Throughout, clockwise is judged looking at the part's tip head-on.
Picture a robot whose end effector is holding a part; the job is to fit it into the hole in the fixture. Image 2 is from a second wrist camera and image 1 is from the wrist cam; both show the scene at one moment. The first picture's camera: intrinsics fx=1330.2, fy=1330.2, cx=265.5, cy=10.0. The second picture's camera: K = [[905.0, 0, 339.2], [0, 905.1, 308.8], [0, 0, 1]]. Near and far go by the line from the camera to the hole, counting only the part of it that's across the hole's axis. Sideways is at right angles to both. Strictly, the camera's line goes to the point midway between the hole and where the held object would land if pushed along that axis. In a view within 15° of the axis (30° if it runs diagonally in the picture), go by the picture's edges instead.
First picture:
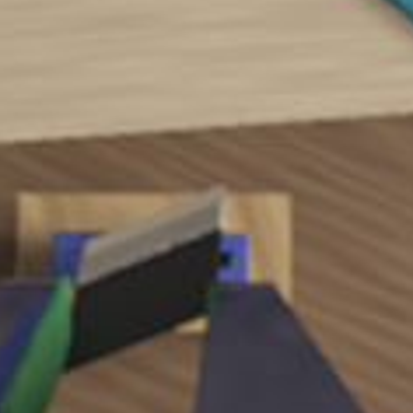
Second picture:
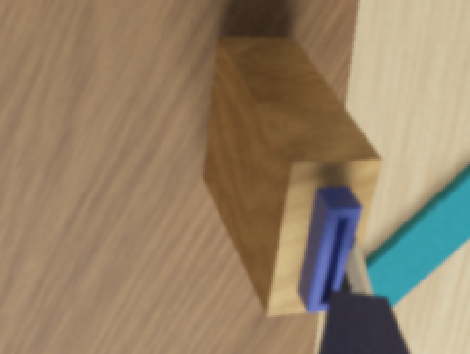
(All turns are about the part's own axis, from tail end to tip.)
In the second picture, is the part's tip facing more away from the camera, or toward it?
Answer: Away
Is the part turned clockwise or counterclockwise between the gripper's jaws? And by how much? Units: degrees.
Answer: Clockwise, 25°
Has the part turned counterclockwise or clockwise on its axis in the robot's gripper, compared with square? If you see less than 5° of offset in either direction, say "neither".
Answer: Clockwise
